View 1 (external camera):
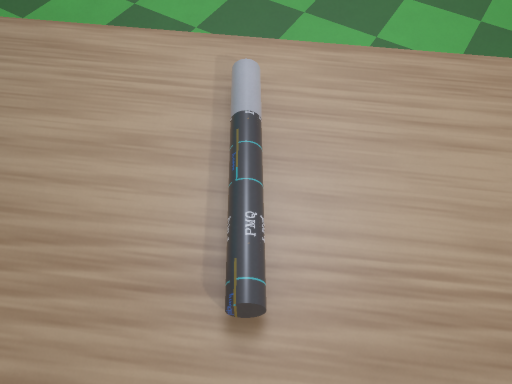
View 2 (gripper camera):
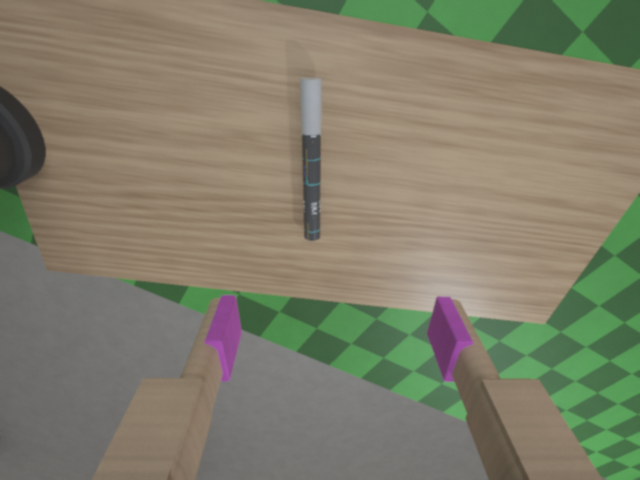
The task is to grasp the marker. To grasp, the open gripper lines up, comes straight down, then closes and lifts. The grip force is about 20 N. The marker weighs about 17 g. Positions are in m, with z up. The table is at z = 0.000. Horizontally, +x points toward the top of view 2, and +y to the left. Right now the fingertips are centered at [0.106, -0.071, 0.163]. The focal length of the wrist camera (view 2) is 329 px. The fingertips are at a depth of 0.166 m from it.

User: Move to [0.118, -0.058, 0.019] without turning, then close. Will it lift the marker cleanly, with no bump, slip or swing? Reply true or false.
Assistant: false
